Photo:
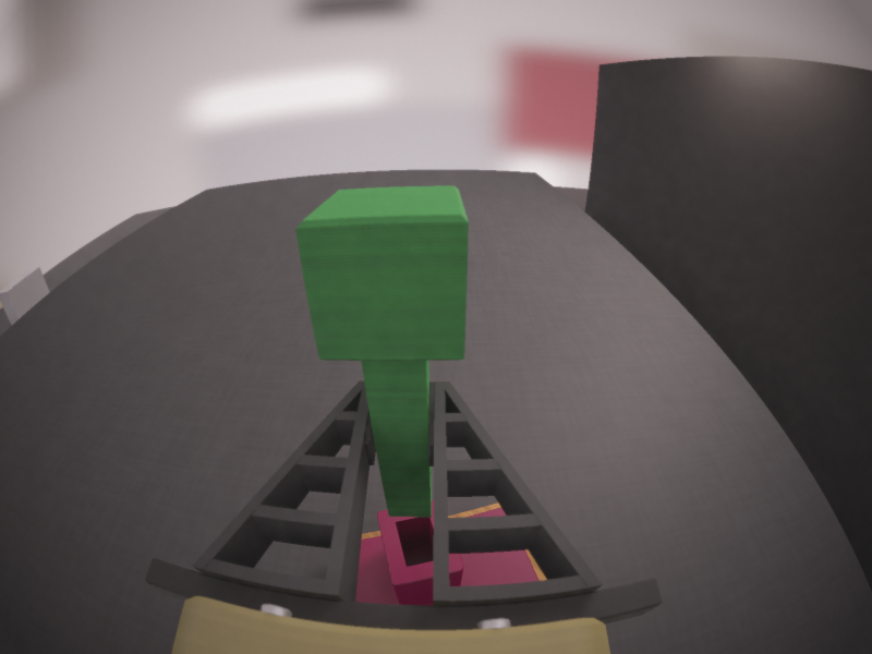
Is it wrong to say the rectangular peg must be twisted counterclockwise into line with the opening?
No

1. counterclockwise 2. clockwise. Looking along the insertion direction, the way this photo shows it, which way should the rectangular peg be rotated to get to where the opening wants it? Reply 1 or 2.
1

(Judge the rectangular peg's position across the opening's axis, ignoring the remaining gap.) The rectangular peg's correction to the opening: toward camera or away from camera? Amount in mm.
Toward camera, 1 mm.

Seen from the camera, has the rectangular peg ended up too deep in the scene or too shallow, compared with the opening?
Too deep

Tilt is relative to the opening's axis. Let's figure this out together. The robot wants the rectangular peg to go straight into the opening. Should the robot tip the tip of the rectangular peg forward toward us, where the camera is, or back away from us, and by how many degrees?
Back away from us, 3 degrees.

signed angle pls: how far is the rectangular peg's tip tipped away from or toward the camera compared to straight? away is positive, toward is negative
-3°
